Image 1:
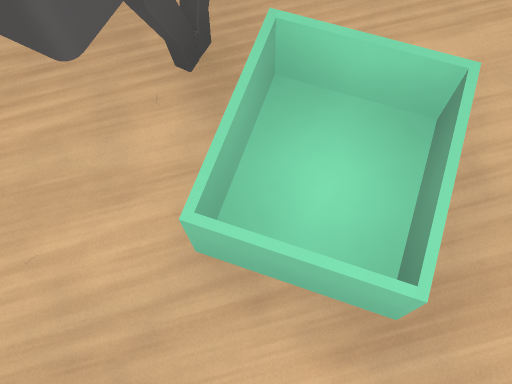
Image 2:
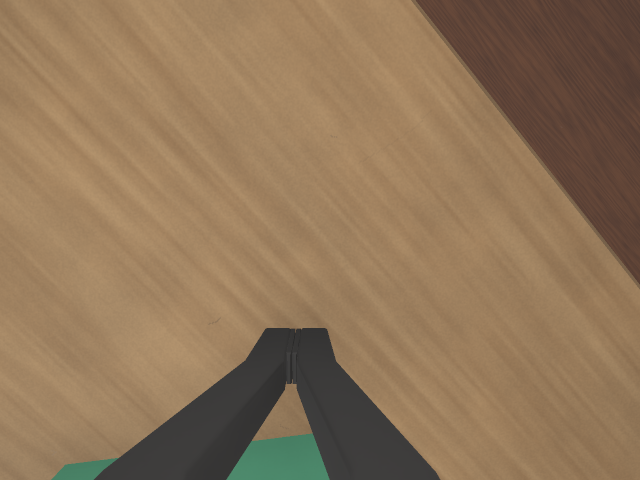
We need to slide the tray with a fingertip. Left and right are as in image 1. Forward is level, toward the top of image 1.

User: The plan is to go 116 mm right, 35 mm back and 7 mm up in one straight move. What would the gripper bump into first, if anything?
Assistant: The tray
